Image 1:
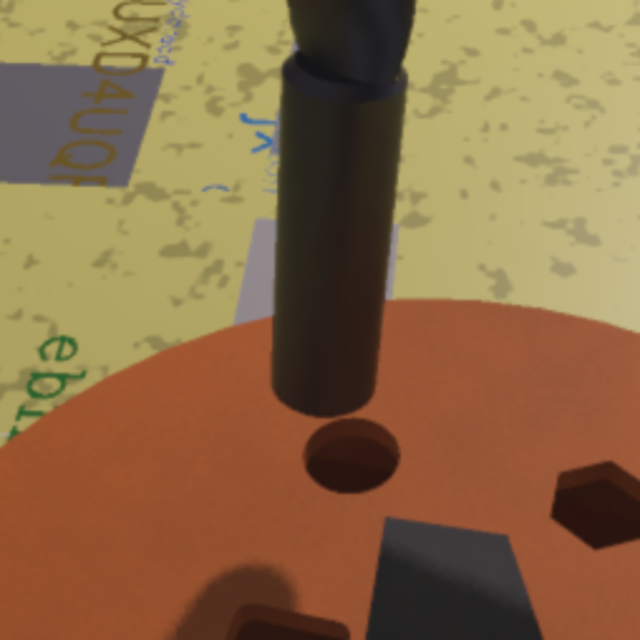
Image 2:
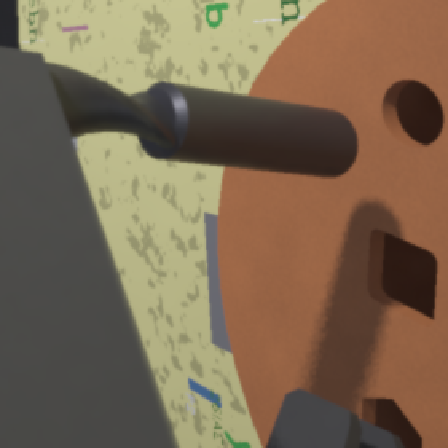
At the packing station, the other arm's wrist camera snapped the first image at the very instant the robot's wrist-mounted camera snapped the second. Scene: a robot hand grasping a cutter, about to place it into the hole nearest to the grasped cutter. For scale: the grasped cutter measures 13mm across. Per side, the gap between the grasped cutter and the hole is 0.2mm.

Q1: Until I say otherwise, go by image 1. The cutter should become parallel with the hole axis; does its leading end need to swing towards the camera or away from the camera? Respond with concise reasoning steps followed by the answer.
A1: If it were straight, the cutter would be seen about 41° from end-on
It's seen about 49° from end-on
Its back end leans 49 - 41 = 8° away from the camera, so its leading end points towards the camera
Final answer: away
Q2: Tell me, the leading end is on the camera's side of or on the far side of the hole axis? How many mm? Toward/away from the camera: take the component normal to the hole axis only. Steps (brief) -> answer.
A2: Image 1: leading end at [322, 390], hole at [351, 455]
Image 2: leading end at [332, 143], hole at [411, 113]
Let g be the gap along the axis, d the offset away from image 1's camera, and s the offset to the right in image 1
s ≈ -3.2 mm
In image 1 it looks 8.2 mm out along the axis: 0.62 g + 0.79 d + 0.01 s = 8.2
In image 2 it looks 4.7 mm across the axis (down is positive): -1.0 d - 0.04 s = 4.7
Solving: g = 19.1 mm, d = -4.6 mm
Final answer: camera's side, 4.6 mm
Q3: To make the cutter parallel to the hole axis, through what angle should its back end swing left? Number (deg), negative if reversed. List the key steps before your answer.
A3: Leading end at [322, 390]
30 mm back along its center line: [337, 179]
If it were straight, that would be at [308, 203]
The difference has a component of 31.0 px right
At about 9.39 px/mm, that's 31.0 / 9.39 = 3.3 mm
Its back end leans asin(3.3 / 30) = 6° that way, so its leading end points left
Final answer: 6
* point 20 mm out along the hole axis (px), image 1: [346, 356]
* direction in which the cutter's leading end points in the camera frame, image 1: [-0.09, 0.76, 0.65]
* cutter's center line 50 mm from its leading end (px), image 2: [124, 115]
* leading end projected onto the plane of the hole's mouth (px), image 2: [402, 138]
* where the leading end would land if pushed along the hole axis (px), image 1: [330, 483]
